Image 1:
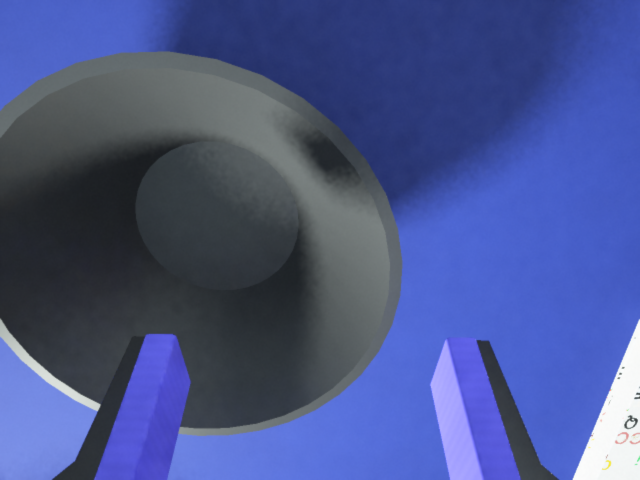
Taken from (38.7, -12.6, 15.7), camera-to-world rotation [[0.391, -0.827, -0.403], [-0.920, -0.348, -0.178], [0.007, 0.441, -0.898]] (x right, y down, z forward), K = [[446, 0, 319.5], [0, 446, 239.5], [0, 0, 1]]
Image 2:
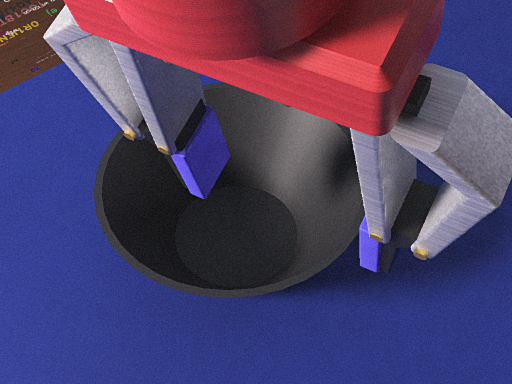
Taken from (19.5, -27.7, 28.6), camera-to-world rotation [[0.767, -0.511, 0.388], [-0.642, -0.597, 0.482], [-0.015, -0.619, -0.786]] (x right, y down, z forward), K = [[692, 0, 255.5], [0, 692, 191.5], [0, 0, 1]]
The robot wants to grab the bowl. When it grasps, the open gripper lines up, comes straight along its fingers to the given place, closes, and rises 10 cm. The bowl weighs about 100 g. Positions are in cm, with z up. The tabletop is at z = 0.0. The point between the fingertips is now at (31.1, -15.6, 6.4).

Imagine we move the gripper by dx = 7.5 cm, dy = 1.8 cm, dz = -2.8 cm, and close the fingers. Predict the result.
A finger hits the bowl on the way in.

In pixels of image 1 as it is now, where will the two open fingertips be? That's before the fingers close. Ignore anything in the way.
(223, 44) and (495, 50)

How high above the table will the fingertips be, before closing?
3.6 cm
